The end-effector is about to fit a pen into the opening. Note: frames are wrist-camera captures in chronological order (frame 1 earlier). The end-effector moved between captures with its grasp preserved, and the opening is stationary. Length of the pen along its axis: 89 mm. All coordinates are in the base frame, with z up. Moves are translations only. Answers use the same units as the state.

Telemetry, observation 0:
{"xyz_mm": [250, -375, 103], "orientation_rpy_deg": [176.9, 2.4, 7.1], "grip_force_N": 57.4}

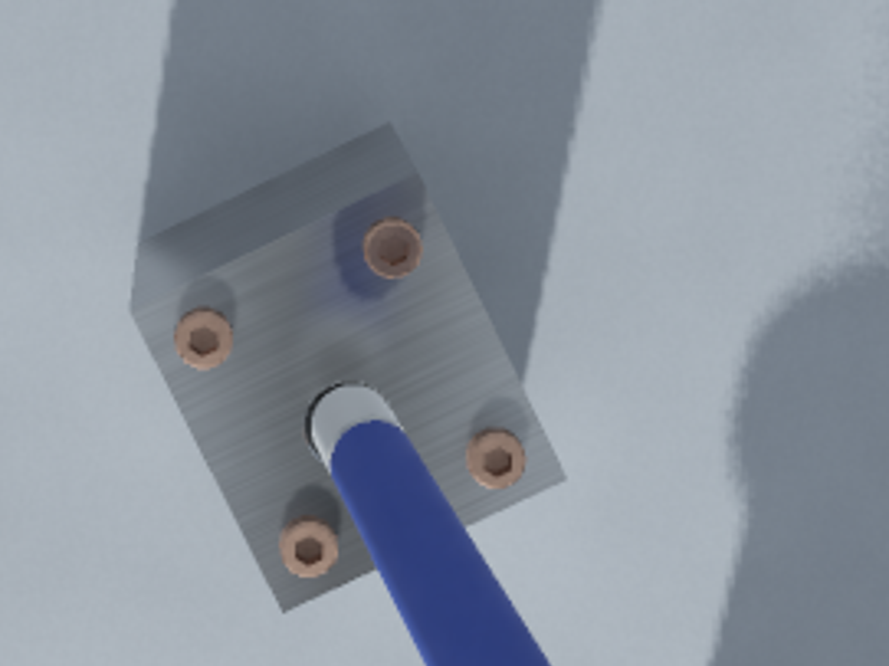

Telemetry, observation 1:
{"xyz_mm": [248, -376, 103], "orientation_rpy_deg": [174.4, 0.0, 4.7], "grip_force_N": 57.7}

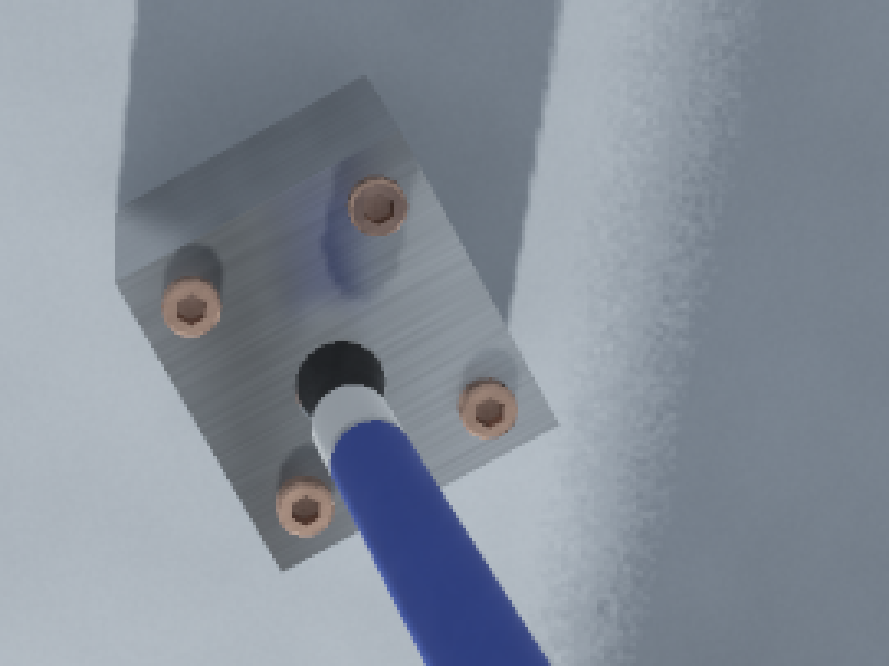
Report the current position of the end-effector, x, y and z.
[248, -376, 103]
